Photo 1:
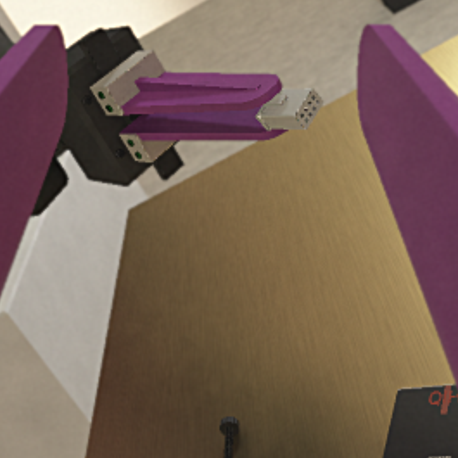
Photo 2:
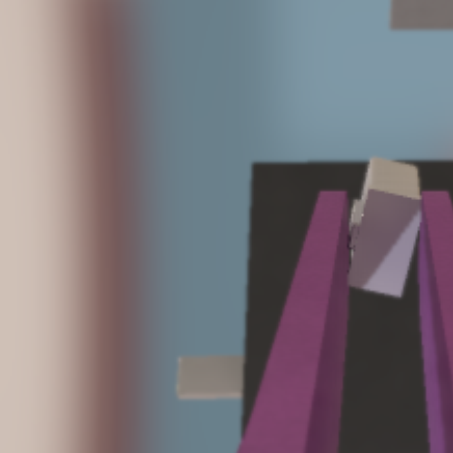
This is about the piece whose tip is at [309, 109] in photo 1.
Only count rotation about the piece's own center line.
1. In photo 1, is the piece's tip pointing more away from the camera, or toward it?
toward
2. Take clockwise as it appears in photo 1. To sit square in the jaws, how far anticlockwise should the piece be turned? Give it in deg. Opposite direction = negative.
-13
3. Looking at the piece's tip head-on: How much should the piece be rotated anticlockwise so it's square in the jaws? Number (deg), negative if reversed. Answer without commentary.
-13
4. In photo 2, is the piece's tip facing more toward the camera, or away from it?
away
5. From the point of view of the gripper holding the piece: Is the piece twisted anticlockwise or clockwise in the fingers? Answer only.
clockwise
